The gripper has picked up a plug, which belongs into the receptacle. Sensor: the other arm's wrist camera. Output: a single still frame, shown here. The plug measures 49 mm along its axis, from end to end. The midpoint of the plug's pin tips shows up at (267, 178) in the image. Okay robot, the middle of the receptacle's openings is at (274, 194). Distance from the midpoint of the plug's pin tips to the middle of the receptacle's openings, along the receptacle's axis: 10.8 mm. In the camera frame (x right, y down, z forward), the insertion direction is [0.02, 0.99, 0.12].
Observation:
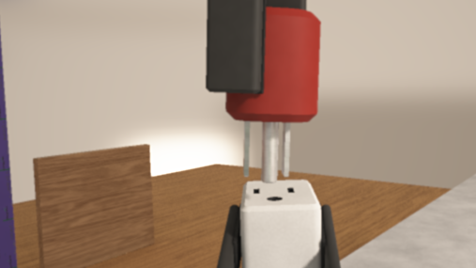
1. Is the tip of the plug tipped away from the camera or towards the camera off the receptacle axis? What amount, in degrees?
2.2 degrees towards
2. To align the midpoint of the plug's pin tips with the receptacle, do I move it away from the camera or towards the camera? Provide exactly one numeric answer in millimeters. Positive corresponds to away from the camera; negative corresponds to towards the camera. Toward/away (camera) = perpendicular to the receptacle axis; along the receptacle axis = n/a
20.9
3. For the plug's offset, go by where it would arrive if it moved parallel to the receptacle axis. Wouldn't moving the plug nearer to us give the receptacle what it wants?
No
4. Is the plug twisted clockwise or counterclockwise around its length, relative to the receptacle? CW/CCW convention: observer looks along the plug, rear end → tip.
Counterclockwise
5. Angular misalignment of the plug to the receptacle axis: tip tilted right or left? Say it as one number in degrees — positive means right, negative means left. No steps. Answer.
-2.8
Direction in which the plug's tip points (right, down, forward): [-0.03, 1.00, 0.08]
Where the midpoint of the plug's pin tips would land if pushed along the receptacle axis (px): (267, 212)
